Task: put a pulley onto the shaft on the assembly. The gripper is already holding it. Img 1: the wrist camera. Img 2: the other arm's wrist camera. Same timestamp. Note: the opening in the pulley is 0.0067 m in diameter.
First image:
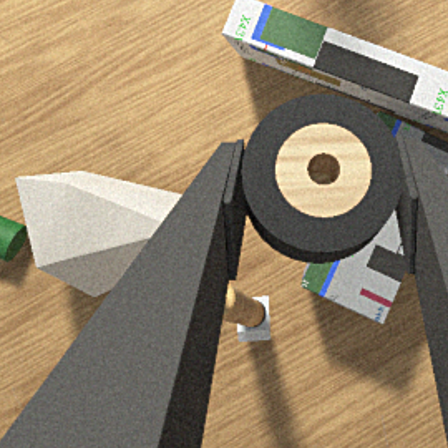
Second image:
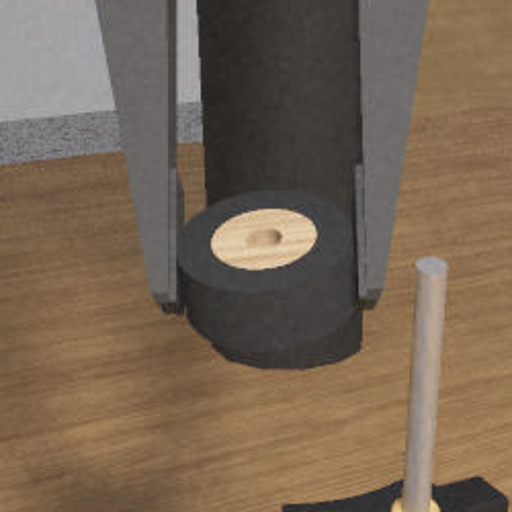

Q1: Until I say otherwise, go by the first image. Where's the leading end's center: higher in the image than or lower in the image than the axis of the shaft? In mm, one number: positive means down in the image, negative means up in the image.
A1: -19
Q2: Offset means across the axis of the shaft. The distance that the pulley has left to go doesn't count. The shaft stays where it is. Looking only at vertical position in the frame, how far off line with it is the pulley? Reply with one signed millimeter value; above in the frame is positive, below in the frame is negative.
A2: +19 mm
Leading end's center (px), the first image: [318, 187]
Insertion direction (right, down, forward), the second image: [-0.03, 0.86, 0.51]
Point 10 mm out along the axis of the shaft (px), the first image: [156, 274]
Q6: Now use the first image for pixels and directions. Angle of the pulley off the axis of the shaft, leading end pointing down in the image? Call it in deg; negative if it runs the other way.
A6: +3.0
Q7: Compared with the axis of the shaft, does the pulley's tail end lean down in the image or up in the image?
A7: Up
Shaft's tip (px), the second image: [431, 265]
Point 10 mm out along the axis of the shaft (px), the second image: [434, 223]
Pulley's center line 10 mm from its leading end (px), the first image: [322, 175]
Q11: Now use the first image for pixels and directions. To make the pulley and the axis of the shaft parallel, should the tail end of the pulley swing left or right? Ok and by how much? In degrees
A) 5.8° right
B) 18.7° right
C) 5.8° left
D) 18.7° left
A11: C
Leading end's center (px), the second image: [272, 300]
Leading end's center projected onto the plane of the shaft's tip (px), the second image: [272, 316]
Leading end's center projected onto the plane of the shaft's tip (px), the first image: [318, 191]
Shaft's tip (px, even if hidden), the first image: [167, 278]
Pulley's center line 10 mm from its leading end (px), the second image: [266, 257]
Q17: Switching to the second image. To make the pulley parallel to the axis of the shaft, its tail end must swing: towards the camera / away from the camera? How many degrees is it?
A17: Away, 3.2°
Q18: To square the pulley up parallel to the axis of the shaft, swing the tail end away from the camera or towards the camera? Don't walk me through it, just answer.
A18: Away
